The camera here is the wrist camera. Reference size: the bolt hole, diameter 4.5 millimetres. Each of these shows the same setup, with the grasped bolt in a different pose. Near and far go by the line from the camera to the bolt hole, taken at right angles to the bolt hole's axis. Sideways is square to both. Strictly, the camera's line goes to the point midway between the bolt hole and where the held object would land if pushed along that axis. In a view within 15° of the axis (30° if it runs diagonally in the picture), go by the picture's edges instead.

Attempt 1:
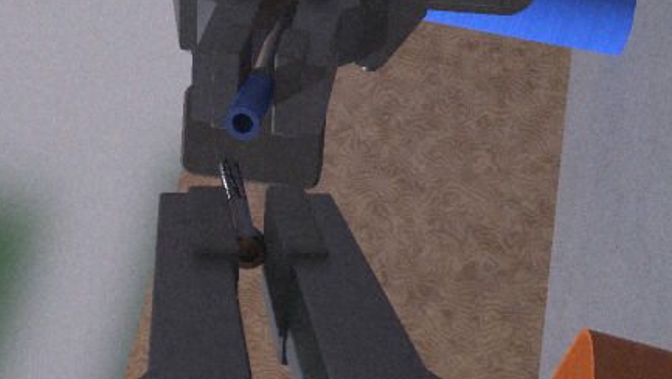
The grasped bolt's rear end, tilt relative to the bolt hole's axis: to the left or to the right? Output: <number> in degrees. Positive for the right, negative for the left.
16
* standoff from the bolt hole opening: 13.2 mm

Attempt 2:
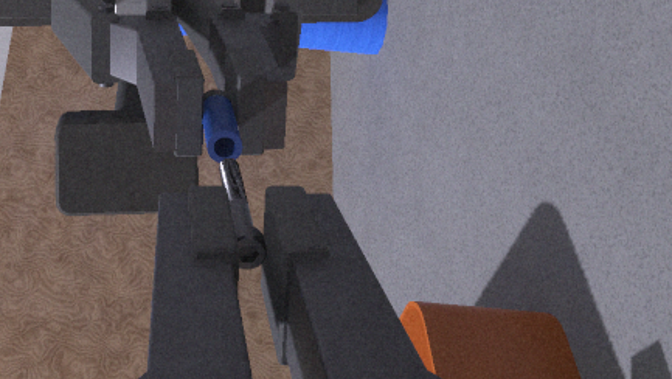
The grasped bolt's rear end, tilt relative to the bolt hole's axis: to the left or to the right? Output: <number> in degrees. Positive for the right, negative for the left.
0
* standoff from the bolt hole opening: 8.9 mm

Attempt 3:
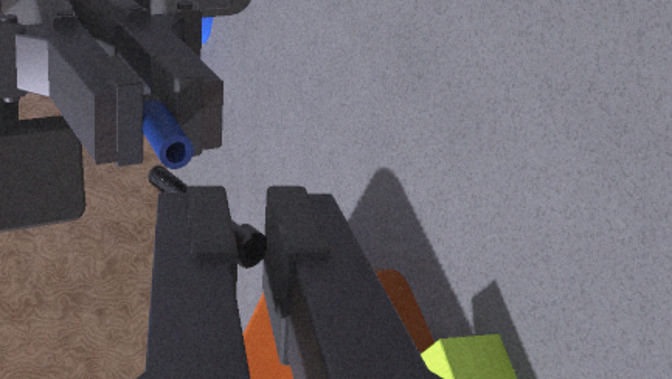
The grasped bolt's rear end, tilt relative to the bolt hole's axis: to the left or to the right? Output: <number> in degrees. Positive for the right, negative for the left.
16
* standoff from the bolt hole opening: 8.8 mm

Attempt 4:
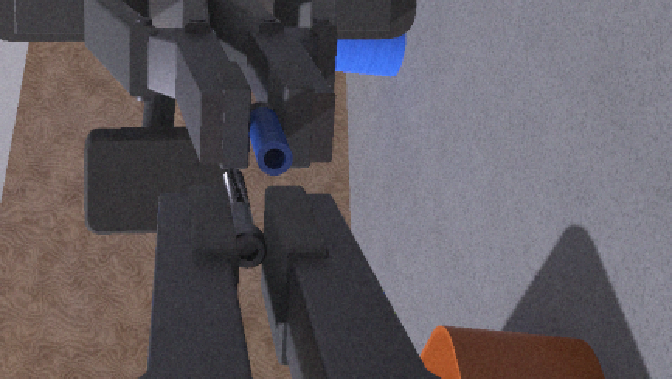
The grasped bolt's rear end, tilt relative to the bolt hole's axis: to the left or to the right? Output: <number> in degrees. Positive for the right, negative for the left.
0
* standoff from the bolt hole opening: 6.5 mm

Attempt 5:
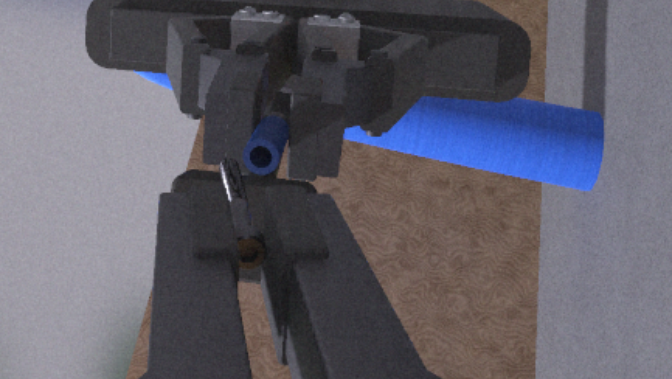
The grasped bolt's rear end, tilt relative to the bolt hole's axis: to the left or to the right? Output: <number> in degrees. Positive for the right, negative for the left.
18
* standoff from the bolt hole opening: 6.8 mm

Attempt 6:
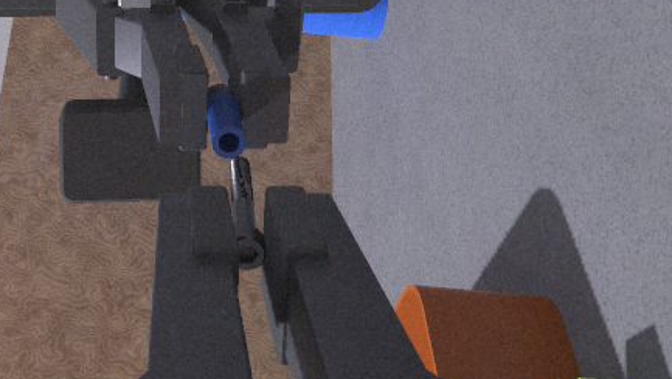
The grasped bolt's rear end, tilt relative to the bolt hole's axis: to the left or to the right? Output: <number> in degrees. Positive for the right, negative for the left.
-4
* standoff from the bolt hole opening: 12.0 mm

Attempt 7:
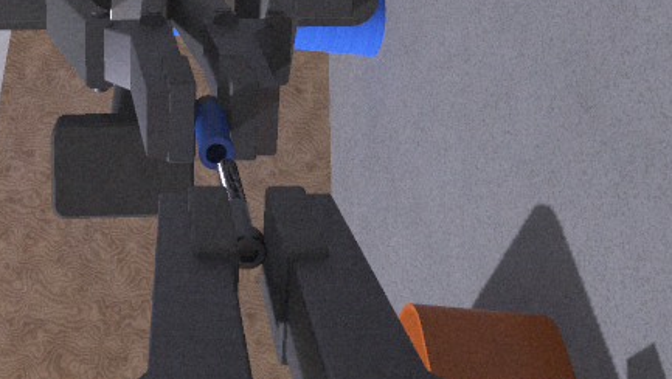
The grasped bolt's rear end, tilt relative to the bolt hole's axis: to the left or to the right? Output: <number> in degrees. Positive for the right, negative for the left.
1
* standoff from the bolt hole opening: 9.2 mm
